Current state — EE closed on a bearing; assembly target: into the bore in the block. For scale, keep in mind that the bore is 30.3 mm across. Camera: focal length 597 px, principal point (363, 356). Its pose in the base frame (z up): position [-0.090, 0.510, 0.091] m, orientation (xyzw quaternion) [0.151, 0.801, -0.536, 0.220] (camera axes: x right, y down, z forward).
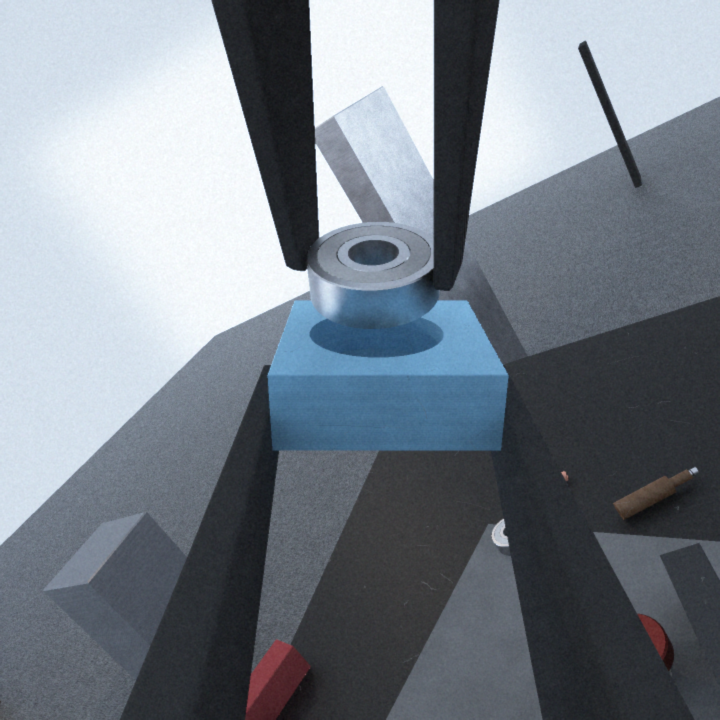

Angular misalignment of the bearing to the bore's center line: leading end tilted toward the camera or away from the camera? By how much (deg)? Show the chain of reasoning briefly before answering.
If it were straight, the bearing would be seen about 74° from end-on
It's seen about 57° from end-on
Its back end leans 74 - 57 = 17° toward the camera, so its leading end points away from the camera
=> away, 17 degrees
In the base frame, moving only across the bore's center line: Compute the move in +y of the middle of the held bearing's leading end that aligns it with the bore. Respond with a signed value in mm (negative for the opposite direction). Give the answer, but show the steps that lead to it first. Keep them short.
Move right ≈ 0.4 mm, along [-0.86, 0.03, -0.51]
Move away from the camera ≈ -5.9 mm, along [-0.02, -1.00, -0.01]
y: 0.4 × 0.03 + -5.9 × -1.0 = 5.9 mm
=> +5.9
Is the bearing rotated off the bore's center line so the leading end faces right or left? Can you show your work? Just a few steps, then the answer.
Leading end at (374, 290)
10 mm back along its center line: (373, 252)
If it were straight, that would be at (375, 247)
The difference has a component of 1.7 px left
At about 4.49 px/mm, that's 1.7 / 4.49 = 0.4 mm
Its back end leans asin(0.4 / 10) = 2° that way, so its leading end points right
=> right
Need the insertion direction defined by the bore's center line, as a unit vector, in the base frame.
[0.51, 0.00, -0.86]
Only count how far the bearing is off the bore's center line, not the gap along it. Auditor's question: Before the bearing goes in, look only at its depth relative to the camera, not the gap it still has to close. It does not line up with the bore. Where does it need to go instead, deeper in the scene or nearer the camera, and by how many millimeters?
Nearer the camera, 5.9 mm
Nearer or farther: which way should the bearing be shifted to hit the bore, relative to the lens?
Nearer
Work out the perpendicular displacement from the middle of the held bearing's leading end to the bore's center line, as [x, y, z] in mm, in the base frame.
[-0.2, 5.9, -0.1]
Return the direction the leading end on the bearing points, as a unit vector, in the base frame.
[0.45, -0.29, -0.84]
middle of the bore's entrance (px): (376, 332)
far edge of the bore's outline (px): (376, 311)
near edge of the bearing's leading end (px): (375, 328)
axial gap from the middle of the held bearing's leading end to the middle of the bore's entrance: 8.1 mm
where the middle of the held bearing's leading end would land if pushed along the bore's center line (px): (374, 323)
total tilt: 17 degrees
